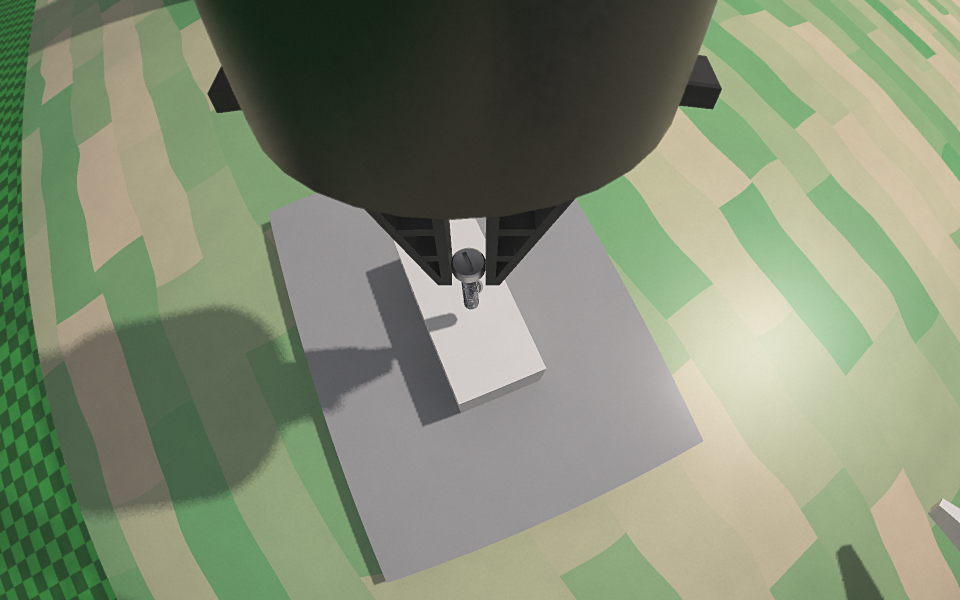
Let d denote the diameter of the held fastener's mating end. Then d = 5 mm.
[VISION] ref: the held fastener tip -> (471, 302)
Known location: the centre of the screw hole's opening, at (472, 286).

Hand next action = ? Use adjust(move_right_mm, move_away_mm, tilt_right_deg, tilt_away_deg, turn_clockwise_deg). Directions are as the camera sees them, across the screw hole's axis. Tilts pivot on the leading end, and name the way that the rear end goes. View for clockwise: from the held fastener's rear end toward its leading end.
adjust(0.7, 9.6, 1, -3, 0)

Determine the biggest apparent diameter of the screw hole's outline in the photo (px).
17 px

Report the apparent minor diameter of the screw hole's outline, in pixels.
15 px

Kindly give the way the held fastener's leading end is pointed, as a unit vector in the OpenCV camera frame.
[0.02, 0.41, 0.91]

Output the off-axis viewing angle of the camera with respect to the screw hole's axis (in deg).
23.0 degrees

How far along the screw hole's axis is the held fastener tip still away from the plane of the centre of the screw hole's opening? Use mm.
9.5 mm

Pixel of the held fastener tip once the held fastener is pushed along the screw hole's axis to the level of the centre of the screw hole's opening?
(471, 313)
